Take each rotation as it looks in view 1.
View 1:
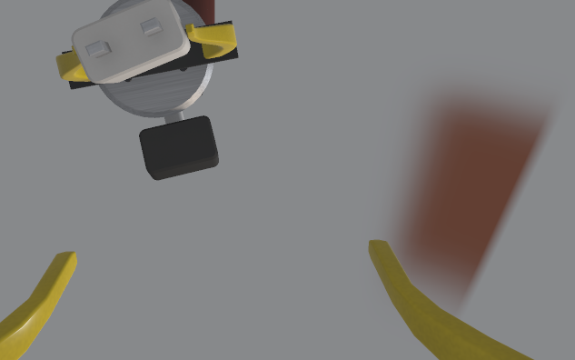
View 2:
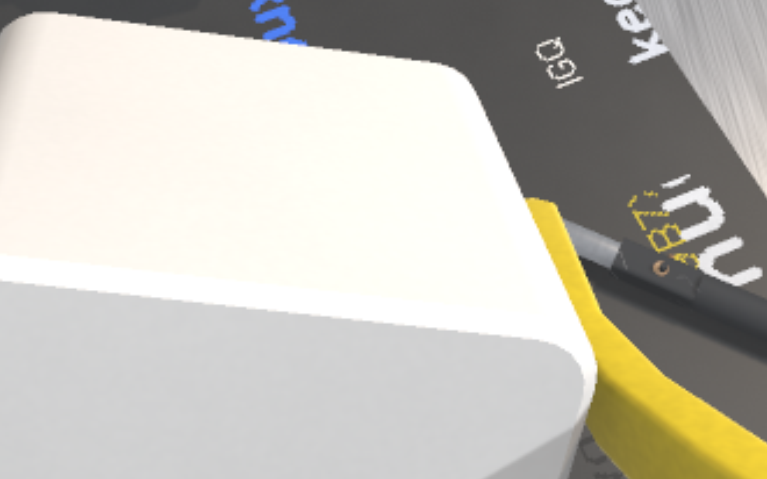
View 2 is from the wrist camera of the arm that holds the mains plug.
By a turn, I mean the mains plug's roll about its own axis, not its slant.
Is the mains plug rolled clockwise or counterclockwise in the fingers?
Counterclockwise
